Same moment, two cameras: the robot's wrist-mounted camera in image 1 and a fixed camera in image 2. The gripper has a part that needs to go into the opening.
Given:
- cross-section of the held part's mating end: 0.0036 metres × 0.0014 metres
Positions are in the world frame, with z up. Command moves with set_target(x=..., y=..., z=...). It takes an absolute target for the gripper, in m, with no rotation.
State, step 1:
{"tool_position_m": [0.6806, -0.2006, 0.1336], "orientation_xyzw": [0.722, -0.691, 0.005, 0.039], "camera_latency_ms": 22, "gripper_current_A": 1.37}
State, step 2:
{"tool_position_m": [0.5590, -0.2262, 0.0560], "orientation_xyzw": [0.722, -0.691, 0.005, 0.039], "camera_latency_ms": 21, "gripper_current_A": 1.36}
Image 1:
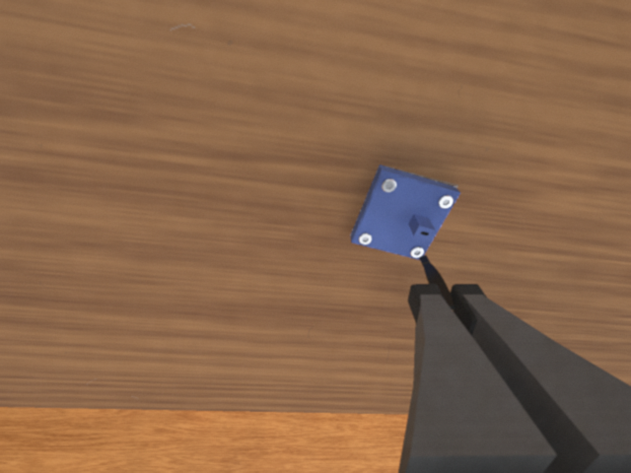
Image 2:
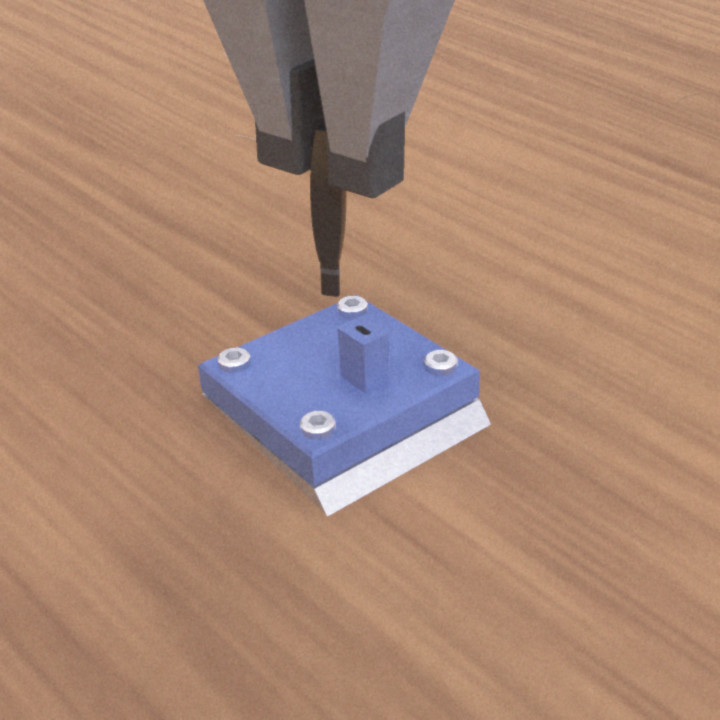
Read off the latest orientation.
[0.722, -0.691, 0.005, 0.039]

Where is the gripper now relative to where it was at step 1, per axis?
[-0.1216, -0.0256, -0.0776]

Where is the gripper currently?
[0.5590, -0.2262, 0.0560]
